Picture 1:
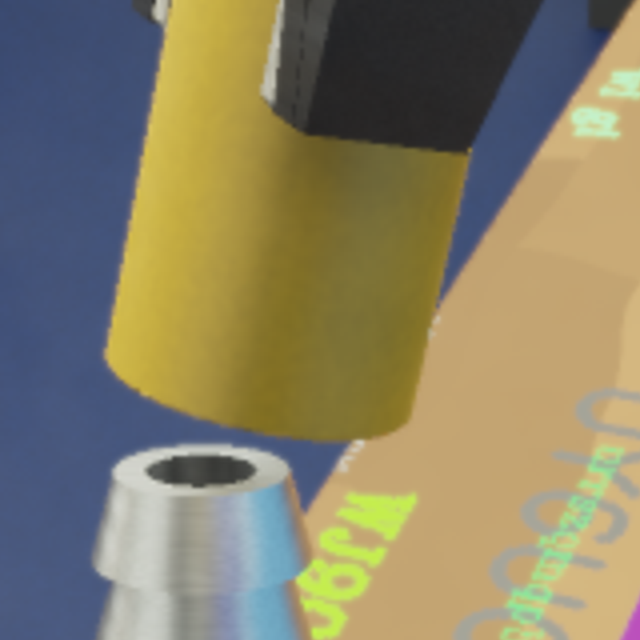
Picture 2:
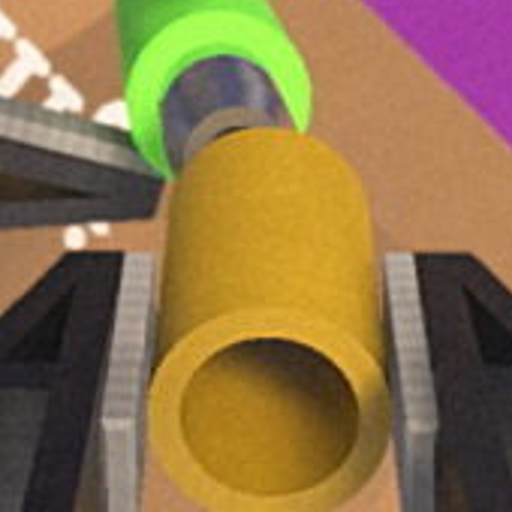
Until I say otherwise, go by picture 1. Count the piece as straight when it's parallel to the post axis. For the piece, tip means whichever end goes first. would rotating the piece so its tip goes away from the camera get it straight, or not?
no
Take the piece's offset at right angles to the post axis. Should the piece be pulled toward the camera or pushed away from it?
pulled
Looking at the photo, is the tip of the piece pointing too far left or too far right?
It's pointing too far left.
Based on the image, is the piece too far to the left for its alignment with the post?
No
